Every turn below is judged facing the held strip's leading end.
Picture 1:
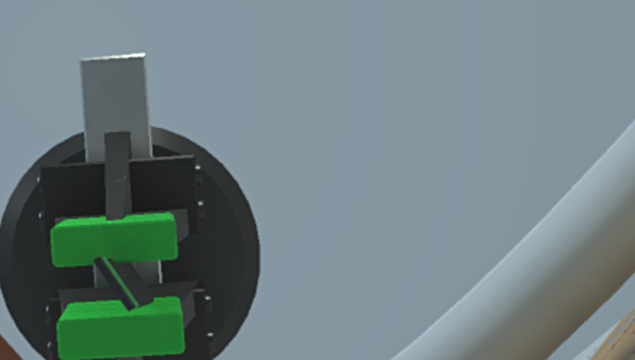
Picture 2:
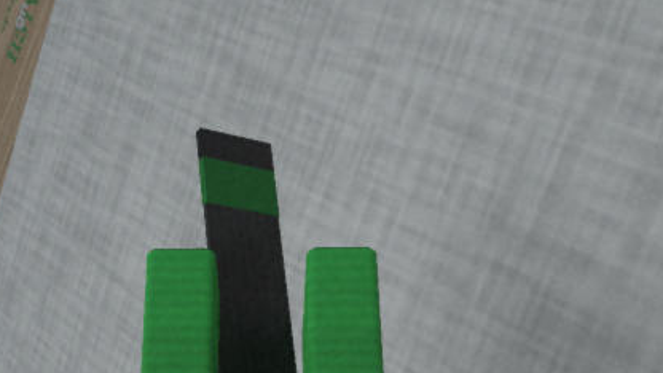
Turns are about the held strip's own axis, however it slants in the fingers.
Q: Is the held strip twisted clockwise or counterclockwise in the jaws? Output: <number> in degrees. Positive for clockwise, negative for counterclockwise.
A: -32
